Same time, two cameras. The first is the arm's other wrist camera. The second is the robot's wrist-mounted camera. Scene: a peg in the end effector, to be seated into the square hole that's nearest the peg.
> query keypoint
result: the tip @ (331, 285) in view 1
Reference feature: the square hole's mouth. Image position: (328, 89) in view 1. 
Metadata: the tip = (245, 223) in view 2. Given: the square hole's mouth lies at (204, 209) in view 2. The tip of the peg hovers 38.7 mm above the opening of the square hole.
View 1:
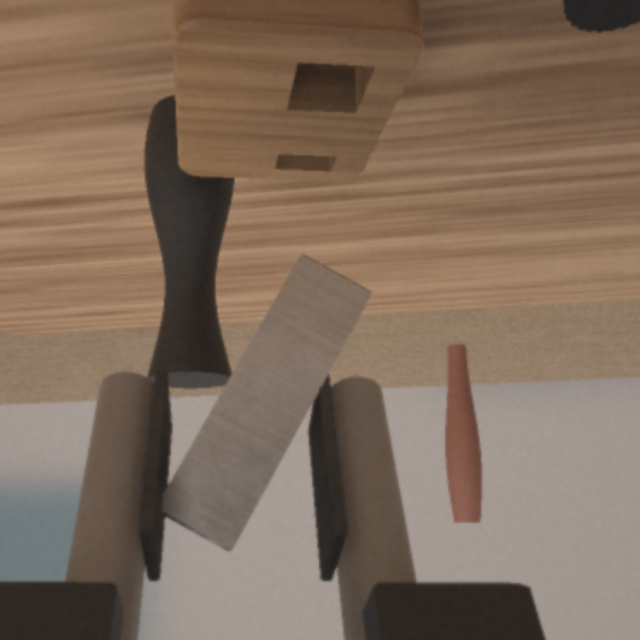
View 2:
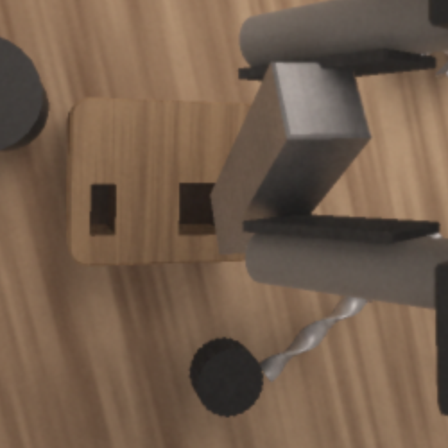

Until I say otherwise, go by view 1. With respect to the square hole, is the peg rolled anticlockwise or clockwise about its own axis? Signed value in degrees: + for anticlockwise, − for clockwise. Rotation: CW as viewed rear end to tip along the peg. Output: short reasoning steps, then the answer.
Across its tip, its midline runs from (300, 268) to (362, 302)
Matched to the square hole, that would run from (300, 267) to (361, 302)
So it's rolled about 2° anticlockwise
=> 2
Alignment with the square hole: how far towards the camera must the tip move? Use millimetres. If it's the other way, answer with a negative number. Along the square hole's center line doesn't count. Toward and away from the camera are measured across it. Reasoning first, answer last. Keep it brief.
View 1: tip at (331, 285), square hole at (328, 89)
View 2: tip at (245, 223), square hole at (204, 209)
Let g be the gap along the axis, d the offset away from view 1's camera, and s the offset to the right in view 1
s ≈ -0.8 mm
In view 1 it looks 31.7 mm out along the axis: 0.83 g + 0.56 d = 31.7
In view 2 it looks 9.2 mm out along the axis: 0.24 g - 0.77 d + 0.59 s = 9.2
Solving: g = 38.6 mm, d = -0.5 mm
=> -0.5
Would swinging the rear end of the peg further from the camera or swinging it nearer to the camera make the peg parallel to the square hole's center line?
Further
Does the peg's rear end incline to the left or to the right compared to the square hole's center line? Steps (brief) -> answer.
Tip at (331, 285)
30 mm back along its center line: (250, 429)
If it were straight, that would be at (336, 451)
The difference has a component of 84.5 px to the left
At about 5.79 px/mm, that's 84.5 / 5.79 = 14.6 mm
Its rear end leans asin(14.6 / 30) = 29° that way, so its tip points to the right
=> Left
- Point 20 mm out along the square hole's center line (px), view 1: (332, 188)
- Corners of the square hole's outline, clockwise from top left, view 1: (297, 62), (375, 66), (356, 113), (286, 109)
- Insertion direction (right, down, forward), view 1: [-0.02, -0.99, 0.14]
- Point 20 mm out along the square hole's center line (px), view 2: (222, 217)
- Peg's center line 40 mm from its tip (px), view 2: (302, 129)
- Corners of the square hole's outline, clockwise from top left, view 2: (179, 182), (230, 183), (229, 234), (178, 235)
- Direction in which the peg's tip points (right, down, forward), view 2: [-0.24, 0.47, 0.85]
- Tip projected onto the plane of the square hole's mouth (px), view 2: (206, 205)
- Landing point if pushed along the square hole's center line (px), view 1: (324, 87)
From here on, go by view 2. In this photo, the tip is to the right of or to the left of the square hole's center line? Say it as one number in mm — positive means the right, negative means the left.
0.4
